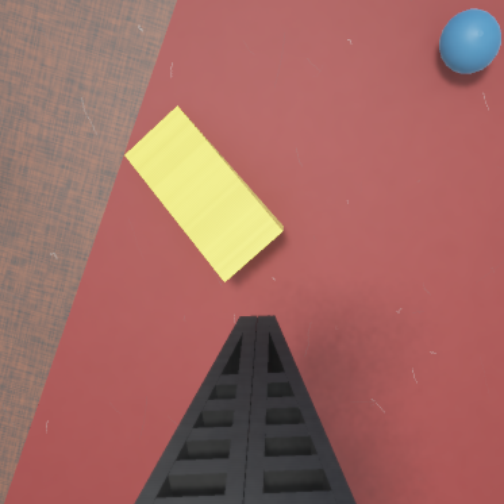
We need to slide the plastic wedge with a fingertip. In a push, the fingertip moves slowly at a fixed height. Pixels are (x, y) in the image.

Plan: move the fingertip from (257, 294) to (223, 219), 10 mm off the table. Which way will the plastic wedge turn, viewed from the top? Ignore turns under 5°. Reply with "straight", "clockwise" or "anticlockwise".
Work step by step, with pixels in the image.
In the image, it goes mostly up.
The center of mass is at (218, 208).
The push's line passes through the center of mass.
Pushing up, through the center of mass, slides it with almost no turn.
Answer: straight
